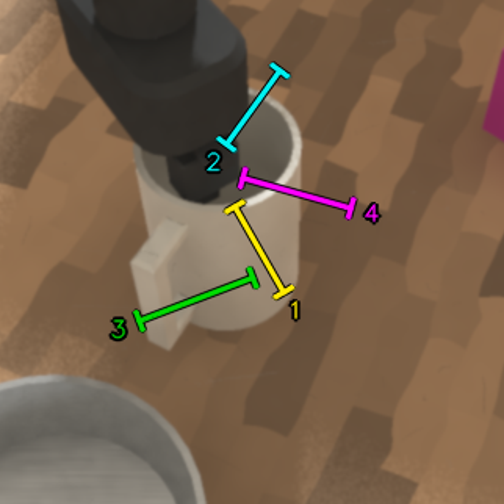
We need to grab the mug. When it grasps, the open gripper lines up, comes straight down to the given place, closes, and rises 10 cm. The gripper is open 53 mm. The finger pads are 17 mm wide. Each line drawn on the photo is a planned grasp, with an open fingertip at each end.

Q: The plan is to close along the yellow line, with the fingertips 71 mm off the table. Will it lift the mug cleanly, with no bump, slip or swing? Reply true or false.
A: true
